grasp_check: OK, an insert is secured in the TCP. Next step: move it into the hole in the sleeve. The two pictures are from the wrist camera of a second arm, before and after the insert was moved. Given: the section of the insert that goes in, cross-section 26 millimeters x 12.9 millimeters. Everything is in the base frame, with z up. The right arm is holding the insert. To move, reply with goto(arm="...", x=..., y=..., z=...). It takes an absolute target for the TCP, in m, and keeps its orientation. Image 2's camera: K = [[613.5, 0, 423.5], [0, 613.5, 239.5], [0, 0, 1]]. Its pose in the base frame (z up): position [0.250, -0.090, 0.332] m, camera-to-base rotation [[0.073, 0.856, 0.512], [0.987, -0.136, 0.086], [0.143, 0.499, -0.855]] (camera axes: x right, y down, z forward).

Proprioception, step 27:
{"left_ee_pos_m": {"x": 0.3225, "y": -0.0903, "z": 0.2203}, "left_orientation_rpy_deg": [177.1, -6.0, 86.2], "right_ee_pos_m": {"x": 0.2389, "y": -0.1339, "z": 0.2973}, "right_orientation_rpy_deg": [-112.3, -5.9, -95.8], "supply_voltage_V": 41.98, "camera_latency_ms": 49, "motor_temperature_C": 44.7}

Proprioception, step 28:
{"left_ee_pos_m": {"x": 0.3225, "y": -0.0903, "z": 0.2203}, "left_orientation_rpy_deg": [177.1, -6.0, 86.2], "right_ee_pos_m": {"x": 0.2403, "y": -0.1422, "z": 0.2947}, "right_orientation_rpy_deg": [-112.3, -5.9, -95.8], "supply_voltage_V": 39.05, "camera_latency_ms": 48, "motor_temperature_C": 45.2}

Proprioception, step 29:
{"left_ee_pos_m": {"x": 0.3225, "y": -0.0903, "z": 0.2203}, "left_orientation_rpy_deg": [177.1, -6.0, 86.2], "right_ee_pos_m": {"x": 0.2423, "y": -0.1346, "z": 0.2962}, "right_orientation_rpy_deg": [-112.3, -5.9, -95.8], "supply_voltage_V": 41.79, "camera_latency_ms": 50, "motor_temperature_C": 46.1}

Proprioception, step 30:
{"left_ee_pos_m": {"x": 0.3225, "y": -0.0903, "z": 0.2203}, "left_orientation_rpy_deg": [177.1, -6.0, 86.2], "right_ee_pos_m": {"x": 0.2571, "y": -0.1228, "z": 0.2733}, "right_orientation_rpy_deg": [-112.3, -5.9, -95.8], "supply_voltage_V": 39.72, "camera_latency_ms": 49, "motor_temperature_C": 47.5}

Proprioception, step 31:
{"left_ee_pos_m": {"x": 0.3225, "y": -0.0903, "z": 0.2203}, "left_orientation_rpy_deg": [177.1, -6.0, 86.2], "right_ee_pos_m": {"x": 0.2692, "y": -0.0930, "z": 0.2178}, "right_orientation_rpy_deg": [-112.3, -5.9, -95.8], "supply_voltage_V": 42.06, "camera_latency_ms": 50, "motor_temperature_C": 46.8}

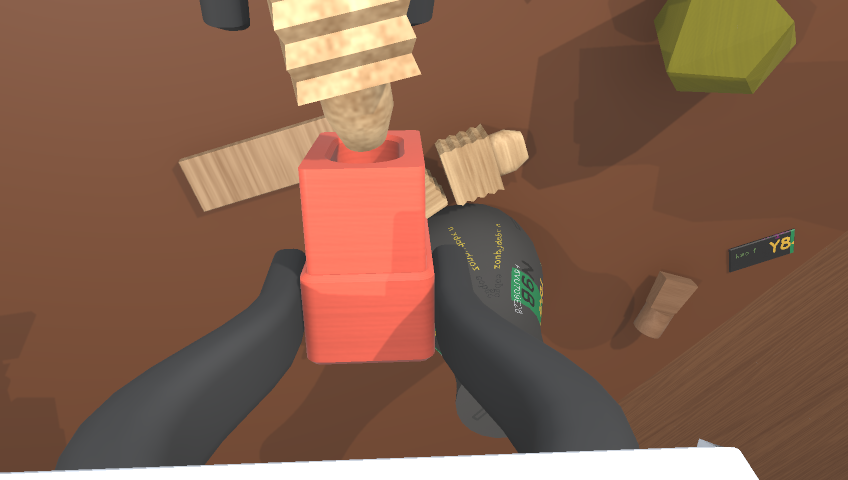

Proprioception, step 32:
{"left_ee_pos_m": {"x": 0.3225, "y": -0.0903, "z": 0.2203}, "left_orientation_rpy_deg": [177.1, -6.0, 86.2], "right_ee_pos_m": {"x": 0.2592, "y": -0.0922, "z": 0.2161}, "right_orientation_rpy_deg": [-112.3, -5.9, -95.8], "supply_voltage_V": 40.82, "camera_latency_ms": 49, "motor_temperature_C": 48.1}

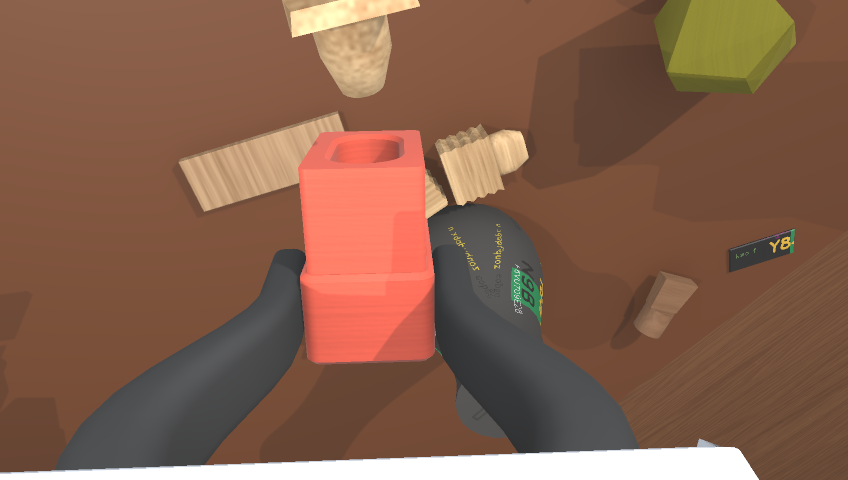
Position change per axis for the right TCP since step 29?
{"x": 0.0169, "y": 0.0424, "z": -0.0801}
